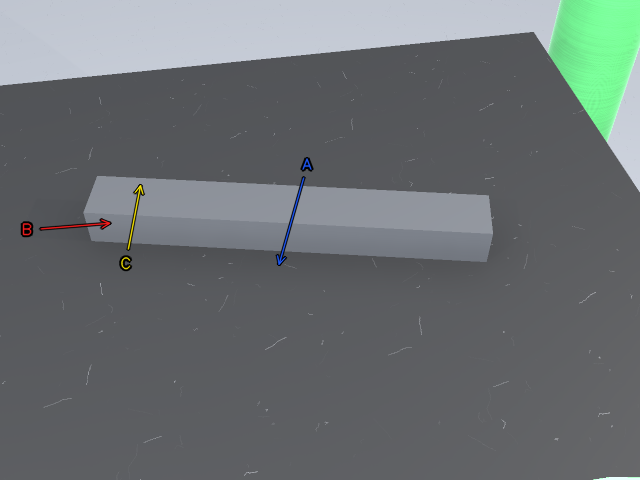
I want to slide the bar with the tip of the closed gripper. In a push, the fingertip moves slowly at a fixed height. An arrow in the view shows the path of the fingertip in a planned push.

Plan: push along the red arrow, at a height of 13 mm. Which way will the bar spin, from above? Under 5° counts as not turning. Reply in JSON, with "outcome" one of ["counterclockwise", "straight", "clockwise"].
{"outcome": "straight"}
